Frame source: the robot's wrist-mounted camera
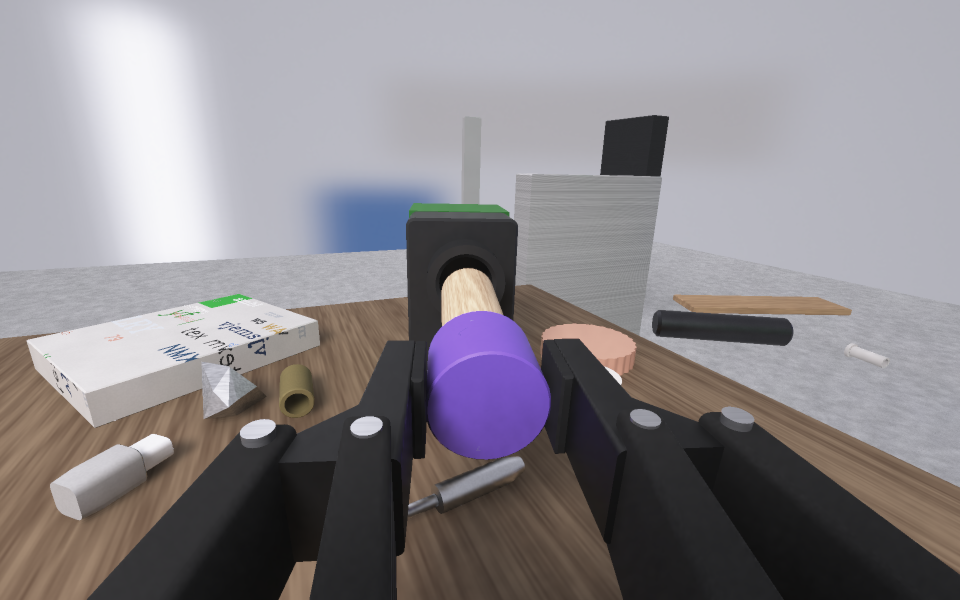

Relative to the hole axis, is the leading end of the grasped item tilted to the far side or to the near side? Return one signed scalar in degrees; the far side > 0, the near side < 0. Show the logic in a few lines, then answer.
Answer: Leading end at (467, 293)
50 mm back along its center line: (478, 354)
If it were straight, that would be at (480, 346)
The difference has a component of 7.5 px to the far side
At about 3.42 px/mm, that's 7.5 / 3.42 = 2.2 mm
Its back end leans asin(2.2 / 50) = 3° that way, so its leading end points to the near side
Final answer: -3
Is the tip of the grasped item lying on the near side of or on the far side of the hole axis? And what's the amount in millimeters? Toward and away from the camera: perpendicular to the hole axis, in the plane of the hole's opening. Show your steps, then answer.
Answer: Leading end at (467, 293), hole at (466, 284)
Gap along the axis ≈ 9.2 mm
Pushed straight in, it lands at (466, 286)
Its miss has a component of 2.5 px to the far side
Scale that way ≈ 2.42 px/mm
Offset = 2.5 / 2.42 = 1.0 mm
Final answer: Far side, 1.0 mm
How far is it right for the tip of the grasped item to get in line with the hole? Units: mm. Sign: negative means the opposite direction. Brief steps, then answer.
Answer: Leading end at (467, 293), hole at (466, 284)
Gap along the axis ≈ 9.2 mm
Pushed straight in, it lands at (466, 286)
Its miss has a component of 0.8 px left
Scale that way ≈ 2.51 px/mm
Offset = 0.8 / 2.51 = 0.3 mm
Final answer: +0.3
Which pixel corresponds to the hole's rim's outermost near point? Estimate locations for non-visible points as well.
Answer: (459, 258)
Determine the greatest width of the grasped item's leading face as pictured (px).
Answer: 52 px
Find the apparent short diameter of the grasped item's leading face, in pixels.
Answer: 49 px
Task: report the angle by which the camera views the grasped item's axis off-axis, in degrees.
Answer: 19°
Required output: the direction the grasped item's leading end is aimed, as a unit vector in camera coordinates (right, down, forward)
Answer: [-0.09, -0.34, 0.94]
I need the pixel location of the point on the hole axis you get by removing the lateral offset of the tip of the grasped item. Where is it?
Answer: (467, 290)
